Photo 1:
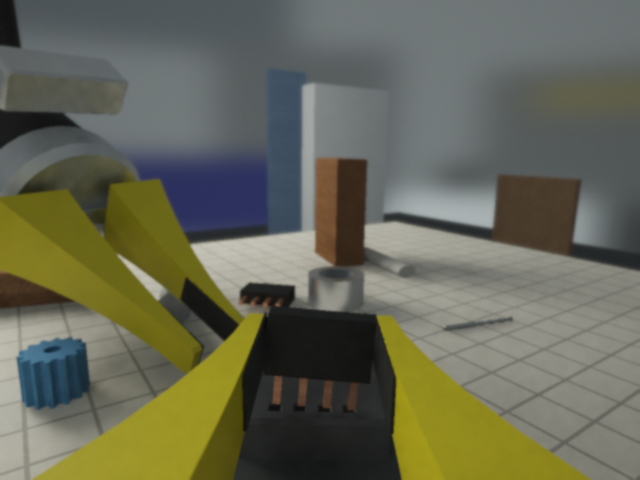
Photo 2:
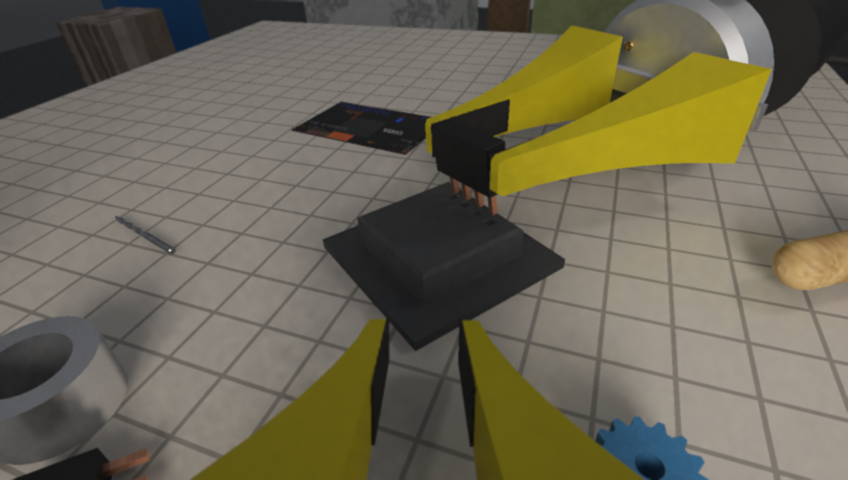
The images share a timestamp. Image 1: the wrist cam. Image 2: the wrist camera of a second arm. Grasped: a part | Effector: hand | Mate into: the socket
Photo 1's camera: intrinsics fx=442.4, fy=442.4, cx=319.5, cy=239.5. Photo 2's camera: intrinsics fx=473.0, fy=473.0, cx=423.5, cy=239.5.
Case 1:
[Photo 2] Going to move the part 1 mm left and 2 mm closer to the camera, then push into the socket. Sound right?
Not yet. Tilt the part's back end 7.0° right, pivoting on its lower end. Then make that move, and slide it straight in.
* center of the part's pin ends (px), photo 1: (314, 405)
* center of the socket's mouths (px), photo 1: (312, 407)
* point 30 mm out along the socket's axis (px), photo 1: (313, 320)
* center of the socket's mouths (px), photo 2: (471, 208)
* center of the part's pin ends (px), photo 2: (473, 201)
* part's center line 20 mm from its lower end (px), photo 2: (468, 157)
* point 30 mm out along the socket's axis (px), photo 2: (472, 139)
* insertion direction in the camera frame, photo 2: [0.04, 0.80, 0.60]
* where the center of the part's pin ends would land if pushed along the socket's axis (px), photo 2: (473, 206)
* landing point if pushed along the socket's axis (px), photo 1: (313, 411)
